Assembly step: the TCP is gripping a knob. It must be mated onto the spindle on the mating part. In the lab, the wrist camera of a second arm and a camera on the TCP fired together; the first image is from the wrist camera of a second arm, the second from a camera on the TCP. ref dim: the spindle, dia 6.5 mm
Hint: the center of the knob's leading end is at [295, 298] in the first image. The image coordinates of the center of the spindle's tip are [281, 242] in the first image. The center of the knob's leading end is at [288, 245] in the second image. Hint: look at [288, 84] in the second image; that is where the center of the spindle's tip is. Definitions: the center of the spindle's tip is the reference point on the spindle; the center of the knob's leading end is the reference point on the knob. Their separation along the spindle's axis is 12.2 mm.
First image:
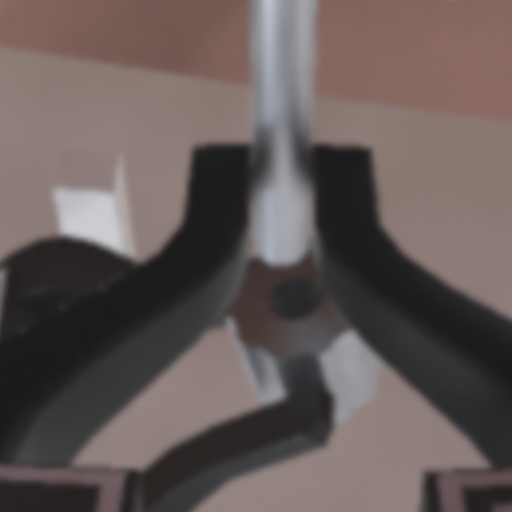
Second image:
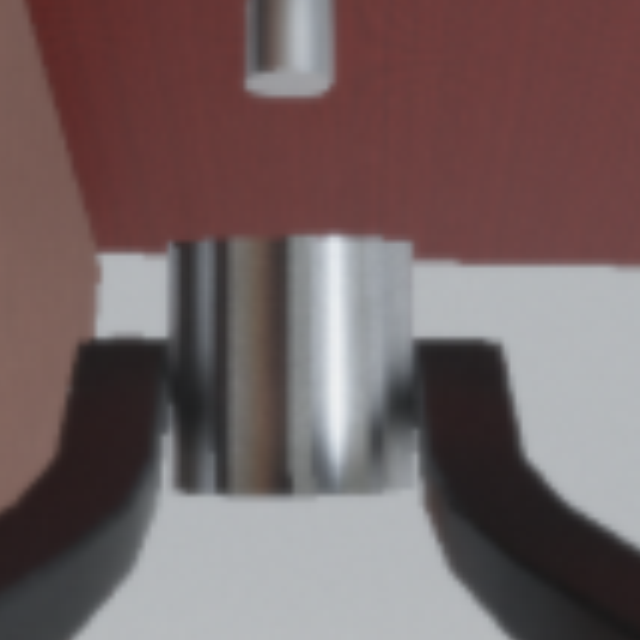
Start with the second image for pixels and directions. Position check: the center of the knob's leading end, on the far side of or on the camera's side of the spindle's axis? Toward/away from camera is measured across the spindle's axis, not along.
far side
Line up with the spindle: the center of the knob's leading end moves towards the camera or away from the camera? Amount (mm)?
towards, 1.8 mm
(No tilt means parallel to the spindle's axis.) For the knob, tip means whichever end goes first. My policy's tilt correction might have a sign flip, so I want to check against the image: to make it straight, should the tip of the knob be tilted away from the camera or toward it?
The tip should be tilted away from the camera.
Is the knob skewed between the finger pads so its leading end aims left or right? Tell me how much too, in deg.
left, 1°
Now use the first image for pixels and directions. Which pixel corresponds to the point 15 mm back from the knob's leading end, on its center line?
[313, 358]
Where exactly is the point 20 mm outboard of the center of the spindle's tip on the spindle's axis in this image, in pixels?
[281, 330]
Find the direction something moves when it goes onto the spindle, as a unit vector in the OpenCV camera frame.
[0.04, -0.75, -0.67]
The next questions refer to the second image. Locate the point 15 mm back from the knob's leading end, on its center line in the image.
[291, 445]
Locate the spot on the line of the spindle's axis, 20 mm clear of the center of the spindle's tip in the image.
[288, 343]
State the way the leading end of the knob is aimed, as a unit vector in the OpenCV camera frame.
[-0.02, -0.99, 0.17]
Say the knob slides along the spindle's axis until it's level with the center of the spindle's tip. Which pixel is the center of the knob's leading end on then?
[288, 91]
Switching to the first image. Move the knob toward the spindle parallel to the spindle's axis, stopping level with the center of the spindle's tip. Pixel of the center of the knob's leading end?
[296, 243]
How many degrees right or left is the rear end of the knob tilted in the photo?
10° right.
